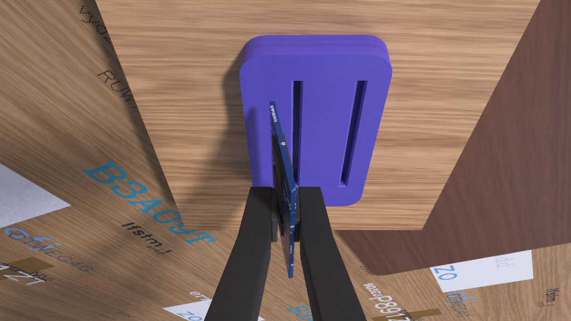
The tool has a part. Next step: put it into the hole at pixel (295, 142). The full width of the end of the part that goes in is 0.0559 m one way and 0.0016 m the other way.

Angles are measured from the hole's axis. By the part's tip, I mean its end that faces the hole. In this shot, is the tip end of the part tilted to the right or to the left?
It's tilted to the left.
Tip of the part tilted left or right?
Left
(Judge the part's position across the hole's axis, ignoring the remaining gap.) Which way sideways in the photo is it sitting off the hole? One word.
left
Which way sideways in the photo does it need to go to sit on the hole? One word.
right
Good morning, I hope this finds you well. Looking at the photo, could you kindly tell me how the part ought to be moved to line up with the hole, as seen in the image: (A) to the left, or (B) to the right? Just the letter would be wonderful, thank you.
B
